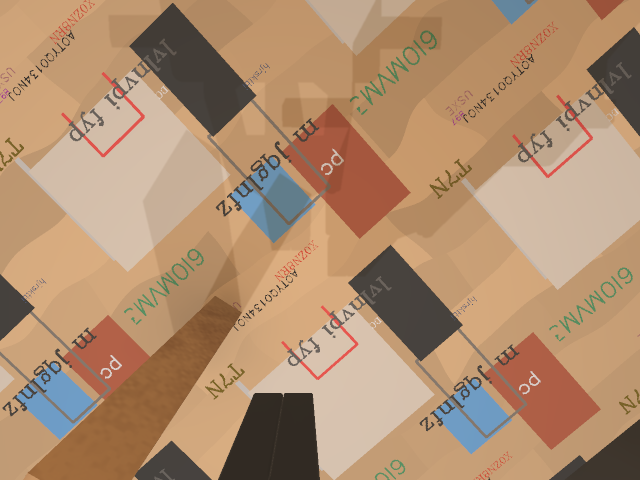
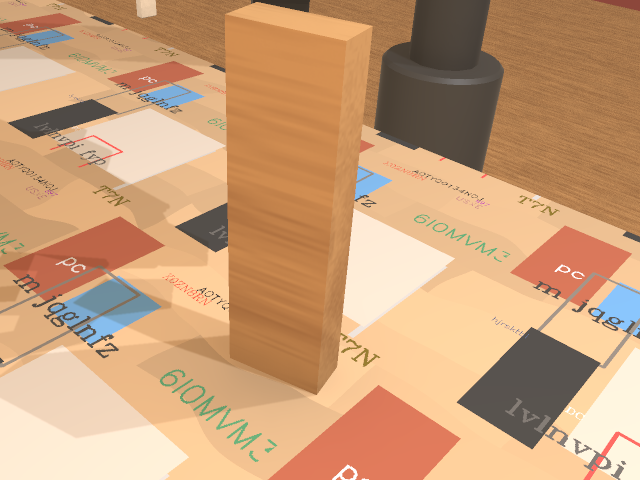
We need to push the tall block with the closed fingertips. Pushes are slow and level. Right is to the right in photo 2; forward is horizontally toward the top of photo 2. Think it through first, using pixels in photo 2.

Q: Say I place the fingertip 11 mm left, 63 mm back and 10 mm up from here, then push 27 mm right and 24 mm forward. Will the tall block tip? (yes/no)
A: Center of mass: (289, 218)
Path: (224, 154) to (320, 125)
The push is 94 mm up, and the edge of the base is 10 mm past the center of mass.
Tipping takes table friction over about 0.1, and most tables have more.
Answer: yes
